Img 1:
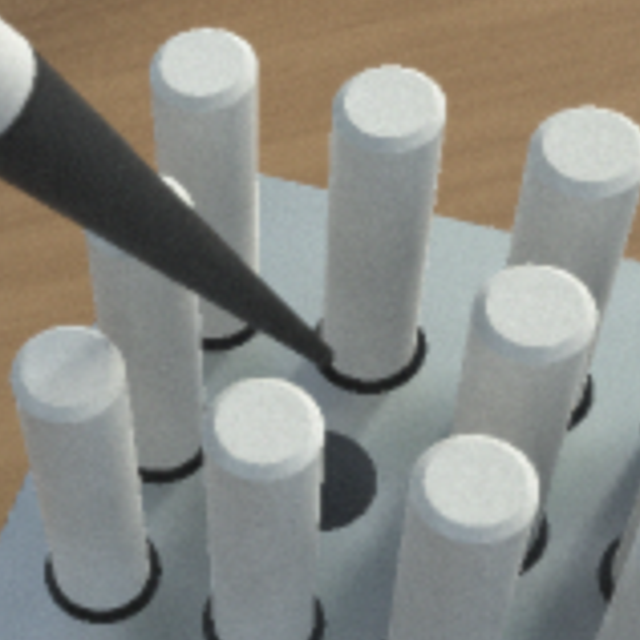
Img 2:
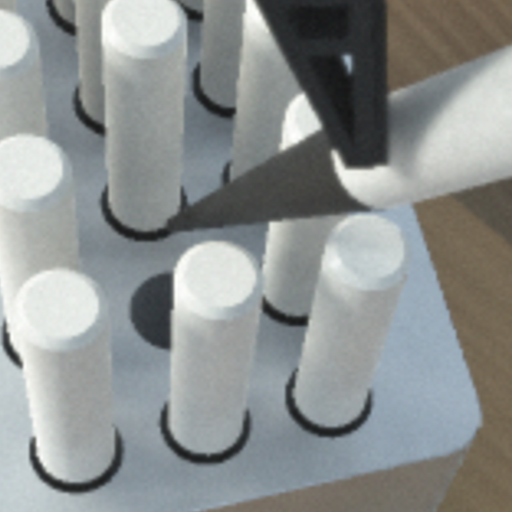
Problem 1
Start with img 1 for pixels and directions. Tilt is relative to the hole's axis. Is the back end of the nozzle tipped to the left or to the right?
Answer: left
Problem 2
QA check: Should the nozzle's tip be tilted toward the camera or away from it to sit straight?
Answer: The tip should be tilted 8° toward the camera.
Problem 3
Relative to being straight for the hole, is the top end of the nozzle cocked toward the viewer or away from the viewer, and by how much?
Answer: Toward the viewer, 8°
